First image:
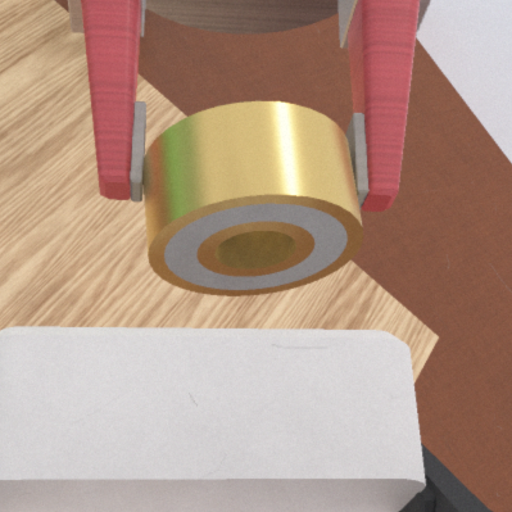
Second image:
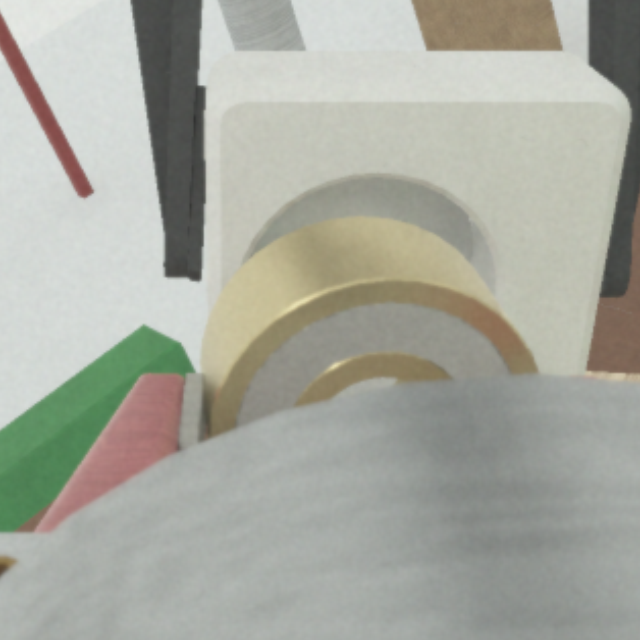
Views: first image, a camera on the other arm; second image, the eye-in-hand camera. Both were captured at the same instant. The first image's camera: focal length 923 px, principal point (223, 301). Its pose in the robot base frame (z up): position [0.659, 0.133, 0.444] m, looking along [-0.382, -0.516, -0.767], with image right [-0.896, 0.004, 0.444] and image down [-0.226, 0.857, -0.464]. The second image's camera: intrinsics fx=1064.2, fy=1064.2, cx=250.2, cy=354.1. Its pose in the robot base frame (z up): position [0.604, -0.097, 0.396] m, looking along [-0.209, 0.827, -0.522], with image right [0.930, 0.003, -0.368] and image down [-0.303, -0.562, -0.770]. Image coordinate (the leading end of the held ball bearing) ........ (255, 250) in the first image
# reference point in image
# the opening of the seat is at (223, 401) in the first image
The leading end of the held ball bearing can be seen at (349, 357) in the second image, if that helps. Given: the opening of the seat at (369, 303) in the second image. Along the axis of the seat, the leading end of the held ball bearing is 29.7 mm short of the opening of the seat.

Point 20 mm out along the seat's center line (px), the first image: (220, 306)
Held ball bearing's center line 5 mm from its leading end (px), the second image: (356, 374)
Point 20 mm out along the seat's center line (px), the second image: (385, 359)
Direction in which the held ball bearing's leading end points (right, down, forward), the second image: [-0.09, -0.47, 0.88]
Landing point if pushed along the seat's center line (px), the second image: (331, 273)
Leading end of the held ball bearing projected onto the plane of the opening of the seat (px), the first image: (261, 391)
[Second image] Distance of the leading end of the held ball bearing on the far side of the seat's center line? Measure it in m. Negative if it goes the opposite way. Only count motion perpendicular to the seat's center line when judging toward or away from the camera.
-0.0072
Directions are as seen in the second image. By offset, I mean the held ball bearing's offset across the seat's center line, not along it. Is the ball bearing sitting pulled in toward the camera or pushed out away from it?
Pulled in toward the camera, 7.2 mm.
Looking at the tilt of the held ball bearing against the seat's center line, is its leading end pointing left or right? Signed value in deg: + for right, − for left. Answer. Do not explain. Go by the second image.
-4
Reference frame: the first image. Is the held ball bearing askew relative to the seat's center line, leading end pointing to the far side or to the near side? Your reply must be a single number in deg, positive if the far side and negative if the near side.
1
